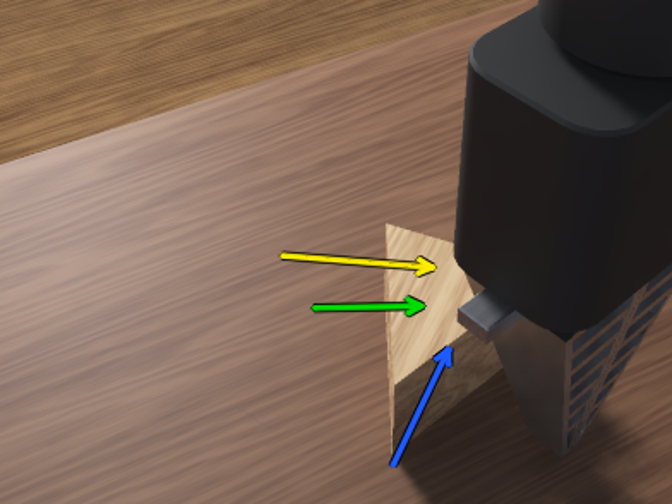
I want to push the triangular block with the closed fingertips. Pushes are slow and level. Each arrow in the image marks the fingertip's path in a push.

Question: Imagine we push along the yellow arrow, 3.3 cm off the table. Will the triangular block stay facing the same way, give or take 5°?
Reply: No
